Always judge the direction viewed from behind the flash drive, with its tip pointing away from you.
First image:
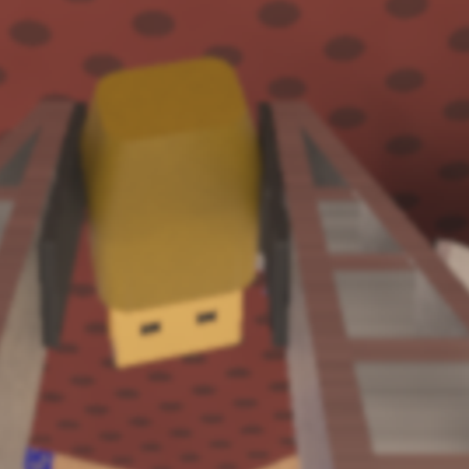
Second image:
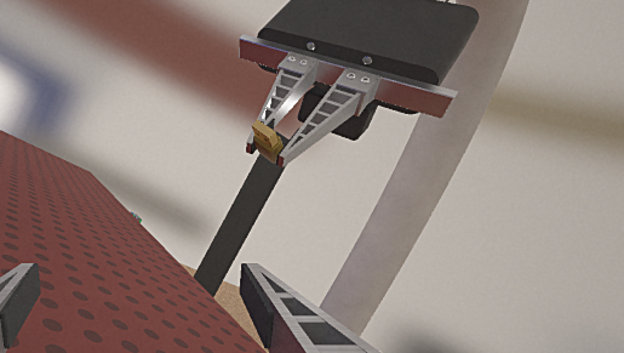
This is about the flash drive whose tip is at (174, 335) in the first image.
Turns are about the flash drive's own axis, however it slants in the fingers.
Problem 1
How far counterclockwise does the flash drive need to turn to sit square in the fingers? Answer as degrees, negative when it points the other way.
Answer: -13
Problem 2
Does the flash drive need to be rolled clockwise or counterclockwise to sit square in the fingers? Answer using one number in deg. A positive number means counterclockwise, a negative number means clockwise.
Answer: -13
